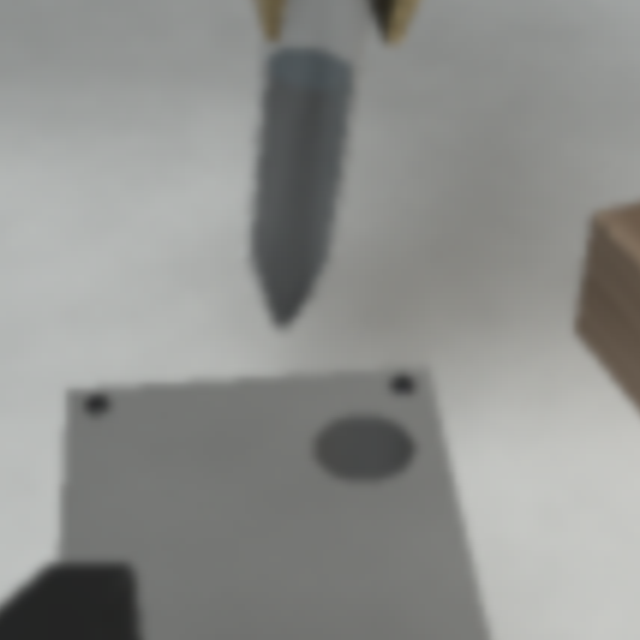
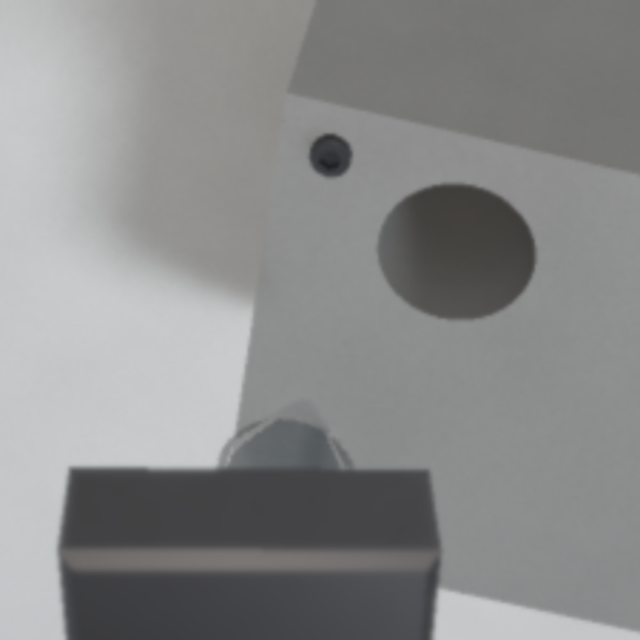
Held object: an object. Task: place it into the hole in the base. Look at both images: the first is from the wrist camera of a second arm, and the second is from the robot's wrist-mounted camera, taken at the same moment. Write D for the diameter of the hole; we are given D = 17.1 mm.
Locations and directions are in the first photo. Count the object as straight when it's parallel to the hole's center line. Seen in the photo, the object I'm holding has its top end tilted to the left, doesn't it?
No
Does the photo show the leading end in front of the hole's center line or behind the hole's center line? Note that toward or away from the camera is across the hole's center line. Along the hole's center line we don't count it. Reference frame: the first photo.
behind
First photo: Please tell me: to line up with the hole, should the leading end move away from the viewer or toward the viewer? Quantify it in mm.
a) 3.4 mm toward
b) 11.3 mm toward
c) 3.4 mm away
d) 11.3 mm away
b
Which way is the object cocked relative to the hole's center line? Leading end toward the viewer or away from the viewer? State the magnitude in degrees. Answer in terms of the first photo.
toward, 1 degree
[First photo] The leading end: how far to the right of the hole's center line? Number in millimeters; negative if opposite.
-13.2
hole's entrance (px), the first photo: (363, 447)
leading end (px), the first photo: (281, 325)
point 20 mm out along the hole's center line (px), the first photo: (364, 350)
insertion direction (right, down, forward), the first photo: [-0.01, 0.65, 0.76]
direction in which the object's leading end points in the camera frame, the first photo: [-0.15, 0.66, 0.74]
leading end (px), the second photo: (304, 413)
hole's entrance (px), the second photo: (456, 254)
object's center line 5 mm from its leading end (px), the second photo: (297, 438)
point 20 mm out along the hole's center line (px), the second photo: (437, 368)
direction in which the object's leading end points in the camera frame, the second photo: [0.10, -0.64, 0.76]
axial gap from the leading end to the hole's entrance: 16.6 mm
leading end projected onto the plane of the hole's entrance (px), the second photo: (326, 320)
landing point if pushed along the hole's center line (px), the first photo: (285, 405)
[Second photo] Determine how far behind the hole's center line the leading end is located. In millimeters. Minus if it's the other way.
+12.1
